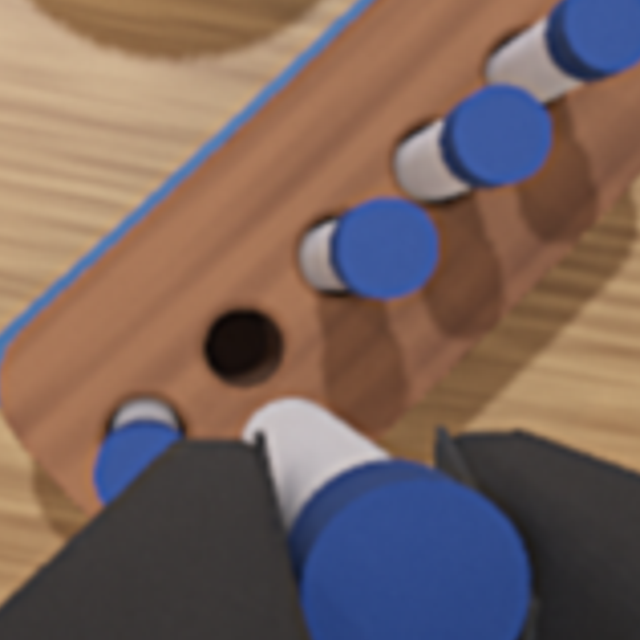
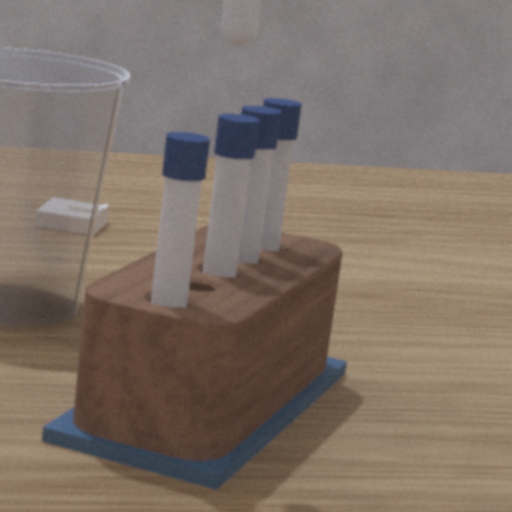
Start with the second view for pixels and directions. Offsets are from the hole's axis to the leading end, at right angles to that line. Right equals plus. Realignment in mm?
-3 mm

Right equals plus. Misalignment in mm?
3 mm

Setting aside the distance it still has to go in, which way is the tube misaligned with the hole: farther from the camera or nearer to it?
Nearer

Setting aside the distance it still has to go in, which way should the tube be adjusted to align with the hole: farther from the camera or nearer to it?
Farther

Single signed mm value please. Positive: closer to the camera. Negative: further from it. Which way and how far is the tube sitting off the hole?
6
